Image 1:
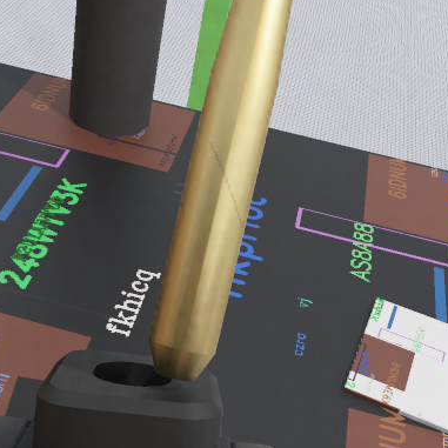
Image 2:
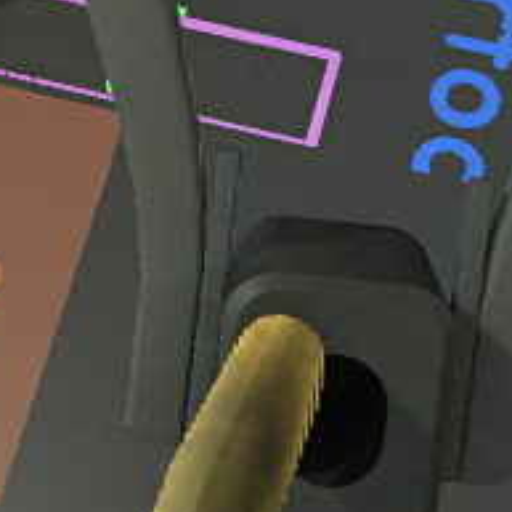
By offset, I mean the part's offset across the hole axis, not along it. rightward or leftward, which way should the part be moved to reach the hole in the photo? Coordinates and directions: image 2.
rightward

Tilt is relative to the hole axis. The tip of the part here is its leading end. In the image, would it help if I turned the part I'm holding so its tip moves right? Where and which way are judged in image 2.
No

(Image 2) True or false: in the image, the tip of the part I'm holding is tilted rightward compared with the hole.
True

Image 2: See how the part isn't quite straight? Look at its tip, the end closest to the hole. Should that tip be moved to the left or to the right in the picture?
Left

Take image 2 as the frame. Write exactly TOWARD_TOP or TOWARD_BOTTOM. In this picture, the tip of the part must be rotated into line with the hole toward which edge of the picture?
TOWARD_BOTTOM

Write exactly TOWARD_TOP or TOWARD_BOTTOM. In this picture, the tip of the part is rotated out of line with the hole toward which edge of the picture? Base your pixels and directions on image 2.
TOWARD_TOP

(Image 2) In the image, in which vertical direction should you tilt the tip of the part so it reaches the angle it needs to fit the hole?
Down

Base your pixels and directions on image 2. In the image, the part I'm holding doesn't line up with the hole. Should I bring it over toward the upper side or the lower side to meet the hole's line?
lower

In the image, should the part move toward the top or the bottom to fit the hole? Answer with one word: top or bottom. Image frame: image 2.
bottom

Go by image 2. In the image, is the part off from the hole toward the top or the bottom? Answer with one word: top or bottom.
top
